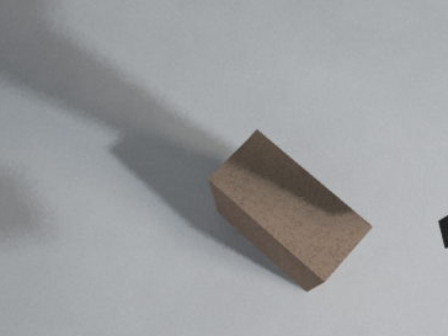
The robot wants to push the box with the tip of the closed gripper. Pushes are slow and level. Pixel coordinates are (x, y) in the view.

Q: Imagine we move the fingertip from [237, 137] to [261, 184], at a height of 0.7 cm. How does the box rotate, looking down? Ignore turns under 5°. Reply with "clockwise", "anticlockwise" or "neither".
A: neither
